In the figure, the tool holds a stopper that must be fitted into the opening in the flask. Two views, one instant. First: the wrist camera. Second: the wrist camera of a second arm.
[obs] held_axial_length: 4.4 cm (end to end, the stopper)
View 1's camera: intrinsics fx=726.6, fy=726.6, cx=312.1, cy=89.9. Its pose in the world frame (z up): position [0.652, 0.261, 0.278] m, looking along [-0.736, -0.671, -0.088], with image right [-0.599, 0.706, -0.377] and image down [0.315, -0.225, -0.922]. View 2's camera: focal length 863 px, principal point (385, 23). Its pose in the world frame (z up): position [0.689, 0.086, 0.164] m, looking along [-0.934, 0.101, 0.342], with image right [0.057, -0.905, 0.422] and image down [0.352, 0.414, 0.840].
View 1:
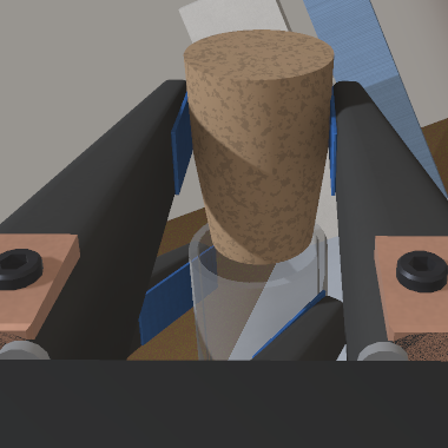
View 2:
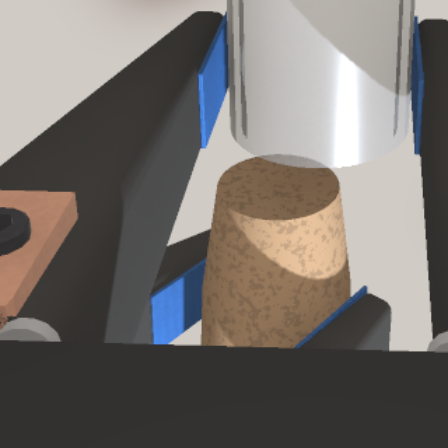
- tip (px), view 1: (262, 234)
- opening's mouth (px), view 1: (258, 244)
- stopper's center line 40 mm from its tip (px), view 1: (259, 72)
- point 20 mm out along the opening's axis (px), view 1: (254, 173)
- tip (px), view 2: (278, 185)
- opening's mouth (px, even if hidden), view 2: (320, 123)
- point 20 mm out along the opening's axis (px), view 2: (319, 211)
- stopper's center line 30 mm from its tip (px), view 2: (277, 312)
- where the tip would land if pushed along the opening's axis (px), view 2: (278, 139)
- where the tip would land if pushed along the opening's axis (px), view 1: (264, 269)

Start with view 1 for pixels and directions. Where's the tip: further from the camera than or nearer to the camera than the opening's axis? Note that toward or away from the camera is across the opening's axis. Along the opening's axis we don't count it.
nearer

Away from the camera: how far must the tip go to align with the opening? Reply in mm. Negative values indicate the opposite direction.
10

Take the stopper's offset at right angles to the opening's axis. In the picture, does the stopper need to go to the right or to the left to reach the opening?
It needs to go to the left.

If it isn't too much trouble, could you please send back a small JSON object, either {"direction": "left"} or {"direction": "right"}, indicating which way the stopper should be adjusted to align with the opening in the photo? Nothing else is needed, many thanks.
{"direction": "left"}

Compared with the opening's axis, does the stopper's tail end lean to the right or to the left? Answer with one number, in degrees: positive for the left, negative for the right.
-1
